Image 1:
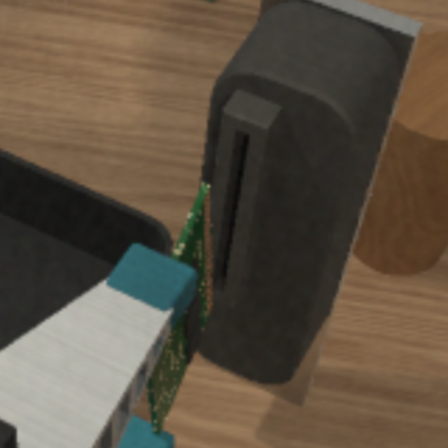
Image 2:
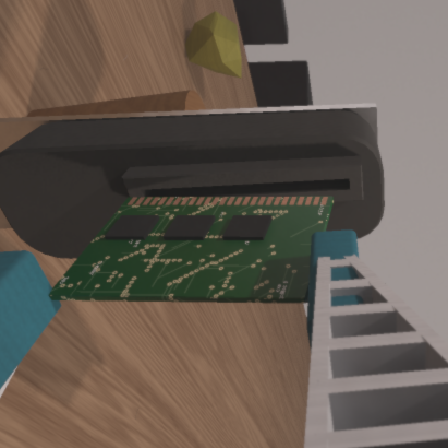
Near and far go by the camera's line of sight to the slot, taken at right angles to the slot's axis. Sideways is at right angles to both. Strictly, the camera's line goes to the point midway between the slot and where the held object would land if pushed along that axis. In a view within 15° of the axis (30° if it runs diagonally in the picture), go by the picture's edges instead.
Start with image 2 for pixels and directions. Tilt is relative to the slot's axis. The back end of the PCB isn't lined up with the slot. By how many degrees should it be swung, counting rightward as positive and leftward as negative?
+5°
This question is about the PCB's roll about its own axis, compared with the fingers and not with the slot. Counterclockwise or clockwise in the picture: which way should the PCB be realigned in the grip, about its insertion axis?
clockwise
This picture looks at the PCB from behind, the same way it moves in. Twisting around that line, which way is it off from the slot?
Counterclockwise.
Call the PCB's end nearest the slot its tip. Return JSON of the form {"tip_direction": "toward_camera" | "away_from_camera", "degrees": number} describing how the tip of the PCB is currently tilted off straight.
{"tip_direction": "toward_camera", "degrees": 11}
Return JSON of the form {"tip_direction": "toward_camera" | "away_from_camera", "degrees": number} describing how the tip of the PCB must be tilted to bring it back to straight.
{"tip_direction": "away_from_camera", "degrees": 11}
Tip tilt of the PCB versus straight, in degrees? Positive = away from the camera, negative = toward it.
-11°
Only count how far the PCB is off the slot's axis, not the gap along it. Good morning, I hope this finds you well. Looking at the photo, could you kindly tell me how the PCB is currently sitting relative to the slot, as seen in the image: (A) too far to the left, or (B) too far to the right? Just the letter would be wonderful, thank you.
A
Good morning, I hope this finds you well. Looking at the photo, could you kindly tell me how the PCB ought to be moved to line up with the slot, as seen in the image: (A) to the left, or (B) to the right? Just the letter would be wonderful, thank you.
B
